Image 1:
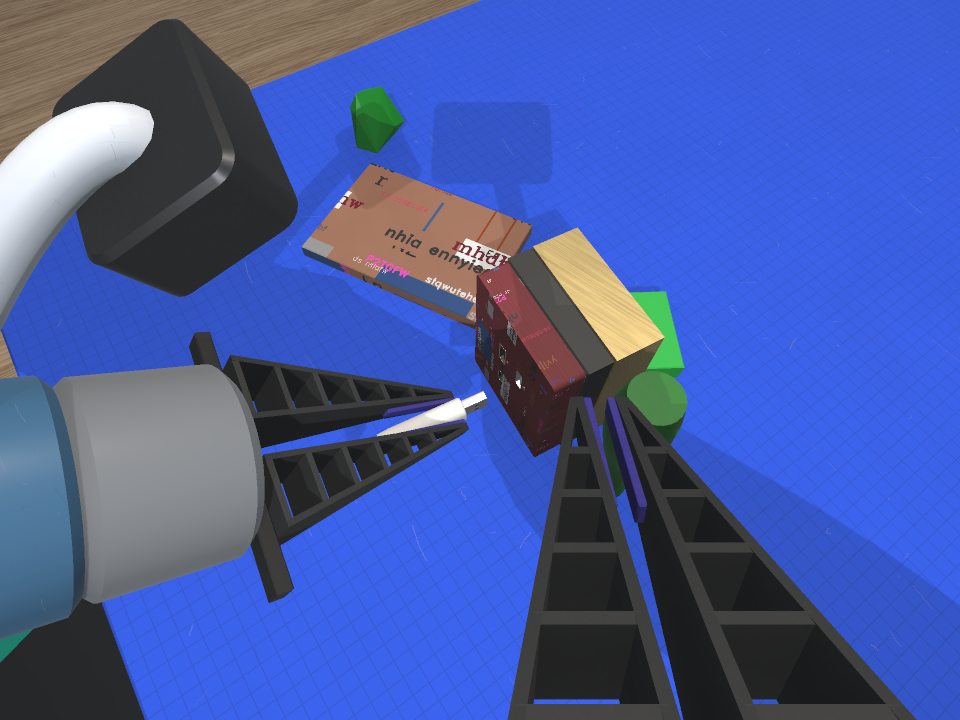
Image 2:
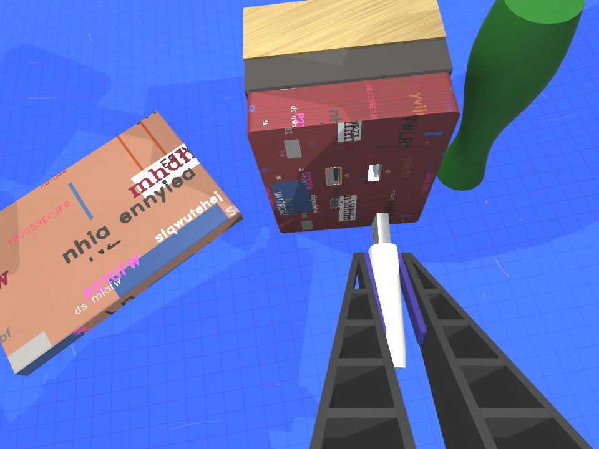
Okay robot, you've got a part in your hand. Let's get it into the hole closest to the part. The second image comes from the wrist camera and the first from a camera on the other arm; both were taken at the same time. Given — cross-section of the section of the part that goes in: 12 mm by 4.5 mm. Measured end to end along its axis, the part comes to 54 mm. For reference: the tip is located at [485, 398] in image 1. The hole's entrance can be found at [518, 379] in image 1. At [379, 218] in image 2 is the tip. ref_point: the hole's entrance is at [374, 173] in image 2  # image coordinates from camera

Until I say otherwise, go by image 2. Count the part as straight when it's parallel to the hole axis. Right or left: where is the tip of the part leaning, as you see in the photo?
right

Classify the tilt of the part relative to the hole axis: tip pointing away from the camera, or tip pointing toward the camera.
toward

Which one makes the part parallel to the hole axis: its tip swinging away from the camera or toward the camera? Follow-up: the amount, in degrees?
away, 2.8°

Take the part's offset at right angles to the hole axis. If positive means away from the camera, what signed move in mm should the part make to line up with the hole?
-3.0 mm

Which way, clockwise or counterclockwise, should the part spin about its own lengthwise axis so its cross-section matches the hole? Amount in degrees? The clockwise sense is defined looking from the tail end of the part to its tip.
counterclockwise, 5.1°

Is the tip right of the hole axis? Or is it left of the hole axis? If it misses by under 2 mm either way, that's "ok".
ok
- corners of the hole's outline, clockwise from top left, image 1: [516, 369], [522, 377], [520, 389], [515, 381]
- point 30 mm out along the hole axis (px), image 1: [464, 406]
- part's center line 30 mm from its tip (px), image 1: [428, 423]
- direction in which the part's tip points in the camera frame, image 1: [0.90, -0.39, 0.17]
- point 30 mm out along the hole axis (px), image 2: [384, 244]
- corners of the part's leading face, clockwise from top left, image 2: [376, 212], [388, 212], [382, 224], [371, 224]
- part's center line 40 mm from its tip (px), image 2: [387, 326]
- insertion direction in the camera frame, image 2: [-0.05, -0.91, 0.41]
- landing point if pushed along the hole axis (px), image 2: [373, 176]
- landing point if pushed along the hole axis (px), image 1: [518, 382]

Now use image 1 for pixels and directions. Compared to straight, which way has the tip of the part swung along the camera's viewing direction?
Toward the camera

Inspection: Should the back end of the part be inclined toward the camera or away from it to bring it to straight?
The back end should be inclined 4.2° toward the camera.
